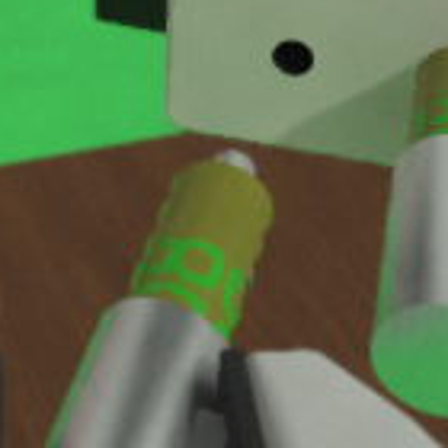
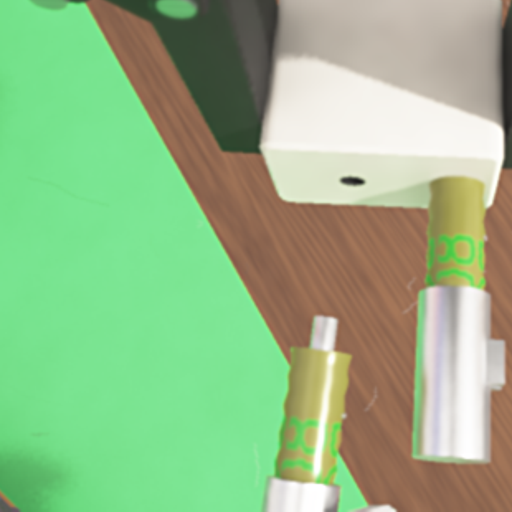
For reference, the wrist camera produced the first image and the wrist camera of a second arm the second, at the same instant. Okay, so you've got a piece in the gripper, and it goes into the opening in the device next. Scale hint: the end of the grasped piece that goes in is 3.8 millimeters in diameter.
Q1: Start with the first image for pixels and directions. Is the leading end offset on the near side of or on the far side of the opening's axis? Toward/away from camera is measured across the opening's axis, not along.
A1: Near side
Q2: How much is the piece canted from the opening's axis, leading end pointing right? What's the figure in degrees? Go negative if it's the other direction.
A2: +3
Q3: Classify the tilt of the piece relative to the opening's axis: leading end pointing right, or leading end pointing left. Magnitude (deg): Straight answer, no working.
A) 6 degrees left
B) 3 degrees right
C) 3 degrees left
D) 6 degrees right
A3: B
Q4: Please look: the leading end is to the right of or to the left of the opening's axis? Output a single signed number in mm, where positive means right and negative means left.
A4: -3
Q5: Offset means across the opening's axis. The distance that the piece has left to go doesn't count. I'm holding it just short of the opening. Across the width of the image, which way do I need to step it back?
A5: To the right.
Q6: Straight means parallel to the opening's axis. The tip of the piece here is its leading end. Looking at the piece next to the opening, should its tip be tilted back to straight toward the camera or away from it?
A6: Its tip should be tilted back away from the camera.
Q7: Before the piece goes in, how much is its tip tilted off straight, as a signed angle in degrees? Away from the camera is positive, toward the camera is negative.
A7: -7°
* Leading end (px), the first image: (234, 165)
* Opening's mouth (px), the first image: (292, 58)
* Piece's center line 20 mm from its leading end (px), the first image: (178, 315)
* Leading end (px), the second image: (326, 318)
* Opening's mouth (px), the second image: (352, 181)
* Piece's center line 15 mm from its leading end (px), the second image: (312, 417)
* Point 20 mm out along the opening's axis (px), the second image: (343, 296)
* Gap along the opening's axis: 24 mm
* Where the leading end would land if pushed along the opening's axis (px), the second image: (337, 177)
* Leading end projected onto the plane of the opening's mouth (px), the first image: (271, 44)
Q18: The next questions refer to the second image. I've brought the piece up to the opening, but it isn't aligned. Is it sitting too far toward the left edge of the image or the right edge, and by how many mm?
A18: The left edge, 3 mm
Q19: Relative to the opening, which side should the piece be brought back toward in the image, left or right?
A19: Right
